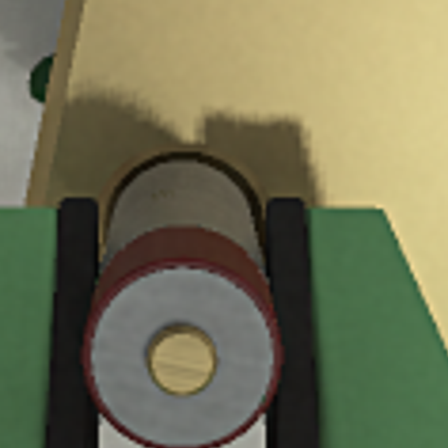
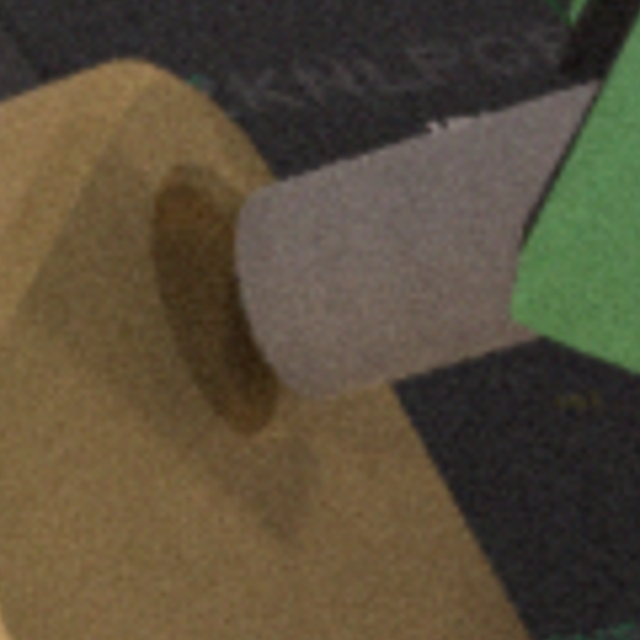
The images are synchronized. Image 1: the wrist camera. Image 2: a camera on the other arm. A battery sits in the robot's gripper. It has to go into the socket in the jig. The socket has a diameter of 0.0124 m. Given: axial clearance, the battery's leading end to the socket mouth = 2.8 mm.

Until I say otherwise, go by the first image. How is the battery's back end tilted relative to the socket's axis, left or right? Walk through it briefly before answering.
Tip at (182, 230)
30 mm back along its center line: (182, 307)
If it were straight, that would be at (158, 308)
The difference has a component of 23.4 px right
At about 16.92 px/mm, that's 23.4 / 16.92 = 1.4 mm
Its back end leans asin(1.4 / 30) = 3° that way, so its tip points left
Final answer: Right
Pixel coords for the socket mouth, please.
(183, 234)
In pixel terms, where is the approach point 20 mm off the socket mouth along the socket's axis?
(169, 281)
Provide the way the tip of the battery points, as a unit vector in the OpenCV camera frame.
[0.00, -0.09, 1.00]
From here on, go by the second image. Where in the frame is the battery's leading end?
(287, 296)
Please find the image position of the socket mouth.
(229, 303)
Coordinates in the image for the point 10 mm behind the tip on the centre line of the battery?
(470, 239)
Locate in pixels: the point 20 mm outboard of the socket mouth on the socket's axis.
(599, 174)
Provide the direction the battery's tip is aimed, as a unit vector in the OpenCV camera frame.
[-0.84, 0.31, 0.44]
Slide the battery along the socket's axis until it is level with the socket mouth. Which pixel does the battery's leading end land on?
(236, 313)
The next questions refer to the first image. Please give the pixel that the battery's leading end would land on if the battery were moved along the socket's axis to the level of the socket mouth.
(183, 225)
